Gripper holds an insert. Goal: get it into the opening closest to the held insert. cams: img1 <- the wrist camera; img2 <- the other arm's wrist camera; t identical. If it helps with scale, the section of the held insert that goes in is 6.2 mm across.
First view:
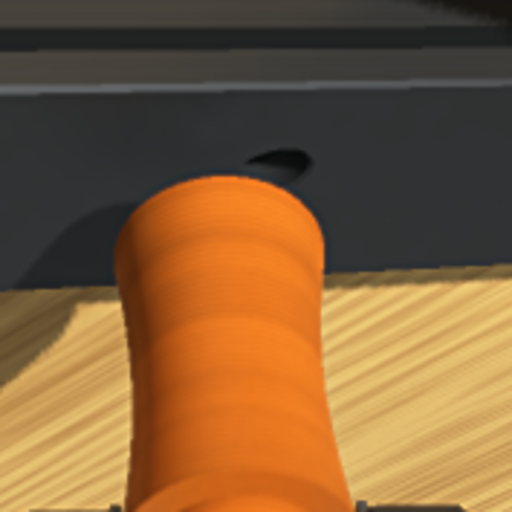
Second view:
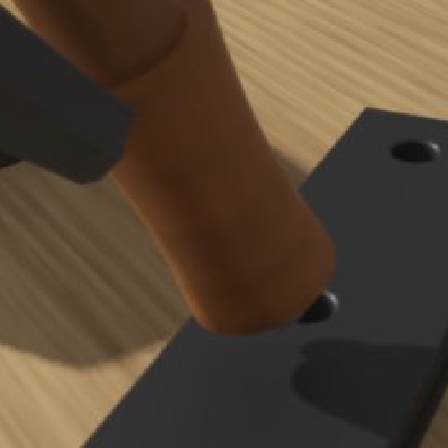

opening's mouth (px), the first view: (270,174)
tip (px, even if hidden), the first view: (214,212)
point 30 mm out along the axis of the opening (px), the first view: (375,498)
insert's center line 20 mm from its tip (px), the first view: (227,388)
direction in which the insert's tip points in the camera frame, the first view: [0.02, -0.75, 0.66]
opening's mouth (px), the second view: (306,305)
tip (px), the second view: (281,309)
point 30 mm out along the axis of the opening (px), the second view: (296,57)
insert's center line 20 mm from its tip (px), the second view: (203,176)
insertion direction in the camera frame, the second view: [-0.02, 0.78, 0.63]
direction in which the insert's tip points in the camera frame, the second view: [0.30, 0.59, 0.75]
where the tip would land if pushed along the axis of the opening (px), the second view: (283,335)
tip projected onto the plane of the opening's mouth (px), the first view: (203,175)

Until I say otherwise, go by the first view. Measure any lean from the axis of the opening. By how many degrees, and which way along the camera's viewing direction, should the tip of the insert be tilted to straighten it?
21° toward the camera

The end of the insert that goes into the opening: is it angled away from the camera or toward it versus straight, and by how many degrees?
Away from the camera, 21°

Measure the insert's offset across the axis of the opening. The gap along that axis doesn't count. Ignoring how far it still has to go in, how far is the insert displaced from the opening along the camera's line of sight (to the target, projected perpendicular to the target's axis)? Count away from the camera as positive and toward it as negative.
-3.4 mm

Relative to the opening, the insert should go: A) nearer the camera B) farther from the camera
B

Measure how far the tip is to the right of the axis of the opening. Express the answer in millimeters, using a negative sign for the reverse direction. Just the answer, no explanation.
-5.3

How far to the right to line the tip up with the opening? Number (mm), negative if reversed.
5.3

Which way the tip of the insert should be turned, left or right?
It should be turned to the left.

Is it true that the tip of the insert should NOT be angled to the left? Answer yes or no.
no

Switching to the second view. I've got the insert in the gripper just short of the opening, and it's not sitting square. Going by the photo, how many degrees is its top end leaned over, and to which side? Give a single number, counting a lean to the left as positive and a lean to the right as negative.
20°

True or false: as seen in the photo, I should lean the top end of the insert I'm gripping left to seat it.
False

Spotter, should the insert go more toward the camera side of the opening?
No

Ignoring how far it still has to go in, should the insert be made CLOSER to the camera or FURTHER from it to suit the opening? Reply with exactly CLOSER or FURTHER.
FURTHER
